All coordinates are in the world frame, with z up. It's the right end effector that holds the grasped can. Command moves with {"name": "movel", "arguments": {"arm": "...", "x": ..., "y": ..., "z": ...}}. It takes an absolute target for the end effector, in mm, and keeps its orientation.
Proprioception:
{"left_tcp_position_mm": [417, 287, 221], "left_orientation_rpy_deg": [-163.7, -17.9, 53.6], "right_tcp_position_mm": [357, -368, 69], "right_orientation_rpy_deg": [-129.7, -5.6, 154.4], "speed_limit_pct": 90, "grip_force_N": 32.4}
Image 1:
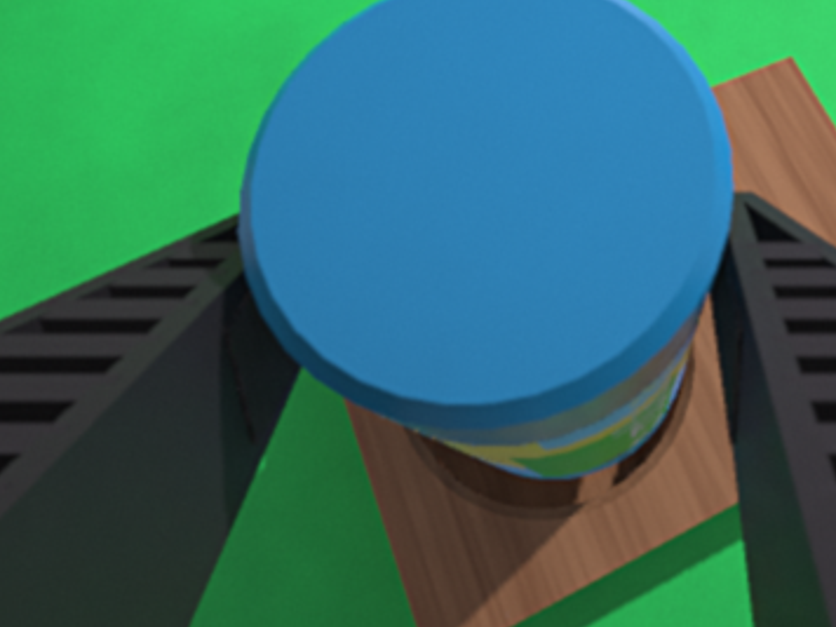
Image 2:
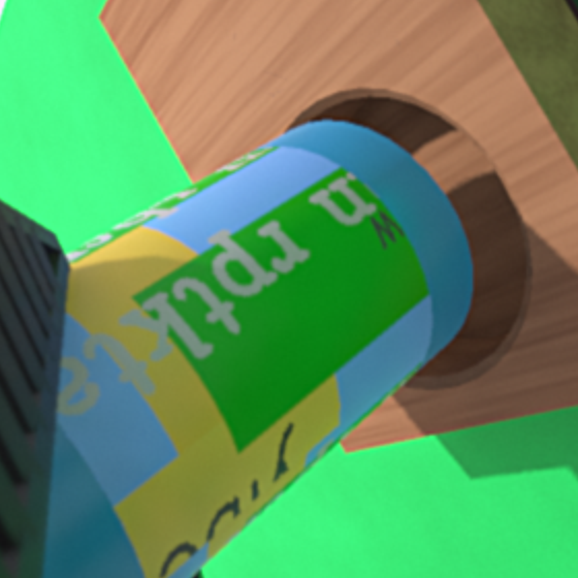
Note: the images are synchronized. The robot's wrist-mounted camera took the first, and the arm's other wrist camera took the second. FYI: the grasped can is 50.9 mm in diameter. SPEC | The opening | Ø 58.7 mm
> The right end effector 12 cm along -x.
{"name": "movel", "arguments": {"arm": "right", "x": 237, "y": -368, "z": 69}}
